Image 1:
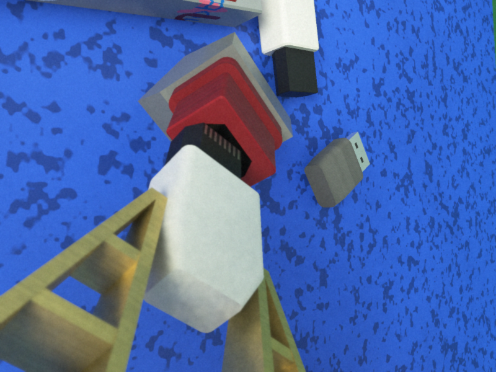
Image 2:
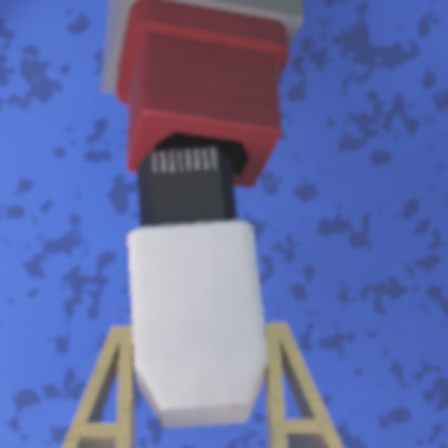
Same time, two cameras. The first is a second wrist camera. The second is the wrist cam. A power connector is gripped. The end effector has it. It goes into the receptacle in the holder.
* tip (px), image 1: (210, 149)
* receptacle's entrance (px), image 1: (222, 152)
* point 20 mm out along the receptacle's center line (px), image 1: (214, 207)
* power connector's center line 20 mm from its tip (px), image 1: (203, 210)
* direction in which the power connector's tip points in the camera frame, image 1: [-0.01, -0.58, 0.81]
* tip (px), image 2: (183, 164)
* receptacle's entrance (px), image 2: (202, 153)
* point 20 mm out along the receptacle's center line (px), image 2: (204, 269)
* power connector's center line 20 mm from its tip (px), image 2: (193, 282)
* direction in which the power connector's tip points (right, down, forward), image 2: [-0.08, -0.91, 0.40]
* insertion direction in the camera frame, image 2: [-0.02, -0.91, 0.42]
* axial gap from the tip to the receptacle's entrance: 2 mm
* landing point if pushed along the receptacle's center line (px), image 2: (183, 155)
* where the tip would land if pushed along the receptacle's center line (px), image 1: (211, 145)
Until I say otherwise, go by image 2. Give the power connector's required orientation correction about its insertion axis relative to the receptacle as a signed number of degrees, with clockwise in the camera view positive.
14°
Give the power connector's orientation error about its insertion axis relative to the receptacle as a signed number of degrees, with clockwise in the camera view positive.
-14°
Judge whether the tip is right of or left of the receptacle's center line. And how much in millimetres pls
left, 3 mm
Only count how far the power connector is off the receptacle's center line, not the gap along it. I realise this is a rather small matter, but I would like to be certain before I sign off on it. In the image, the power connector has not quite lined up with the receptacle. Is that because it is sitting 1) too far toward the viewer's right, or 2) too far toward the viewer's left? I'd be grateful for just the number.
2
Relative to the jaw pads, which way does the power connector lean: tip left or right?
left
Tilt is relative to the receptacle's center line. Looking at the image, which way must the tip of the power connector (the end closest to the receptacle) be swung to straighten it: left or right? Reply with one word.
right
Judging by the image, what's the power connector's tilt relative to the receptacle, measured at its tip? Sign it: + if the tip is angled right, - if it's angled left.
-4°
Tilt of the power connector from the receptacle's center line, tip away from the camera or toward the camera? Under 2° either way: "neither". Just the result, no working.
neither
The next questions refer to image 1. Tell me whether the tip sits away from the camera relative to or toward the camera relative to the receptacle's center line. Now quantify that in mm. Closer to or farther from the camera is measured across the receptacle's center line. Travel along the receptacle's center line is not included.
toward, 1 mm
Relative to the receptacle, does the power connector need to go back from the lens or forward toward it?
Back from the lens, 1 mm.
